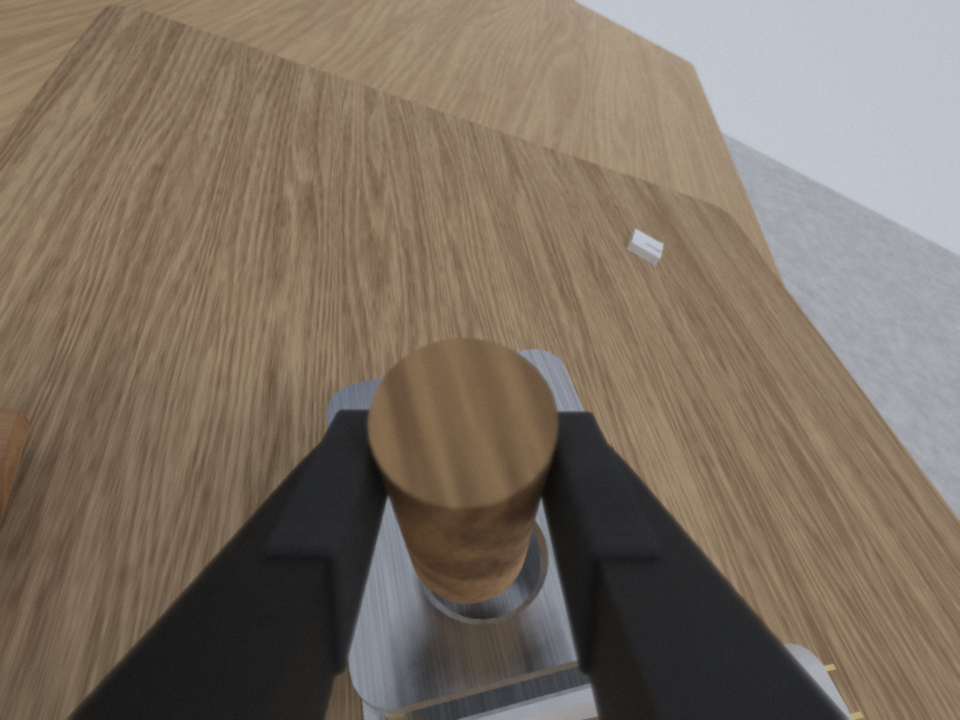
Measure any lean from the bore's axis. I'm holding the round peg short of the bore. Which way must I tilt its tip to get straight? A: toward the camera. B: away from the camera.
A

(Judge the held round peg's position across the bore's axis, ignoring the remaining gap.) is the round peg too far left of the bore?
yes

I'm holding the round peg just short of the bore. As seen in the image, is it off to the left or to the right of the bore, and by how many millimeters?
To the left, 2.8 mm
